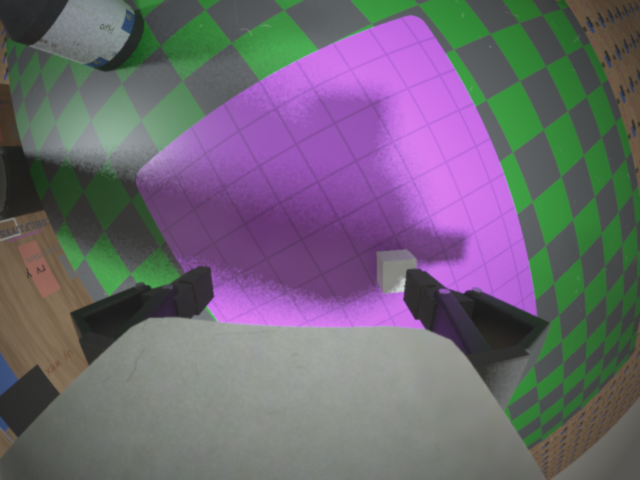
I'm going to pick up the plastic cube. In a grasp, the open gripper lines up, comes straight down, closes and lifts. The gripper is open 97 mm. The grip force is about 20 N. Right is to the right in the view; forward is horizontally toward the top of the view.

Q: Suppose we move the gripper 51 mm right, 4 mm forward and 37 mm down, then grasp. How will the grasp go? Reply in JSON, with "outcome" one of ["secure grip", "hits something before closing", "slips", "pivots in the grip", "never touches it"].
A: {"outcome": "secure grip"}

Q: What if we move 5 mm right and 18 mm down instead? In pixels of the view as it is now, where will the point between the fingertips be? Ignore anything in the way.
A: (317, 272)

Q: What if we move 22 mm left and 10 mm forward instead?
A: (261, 265)
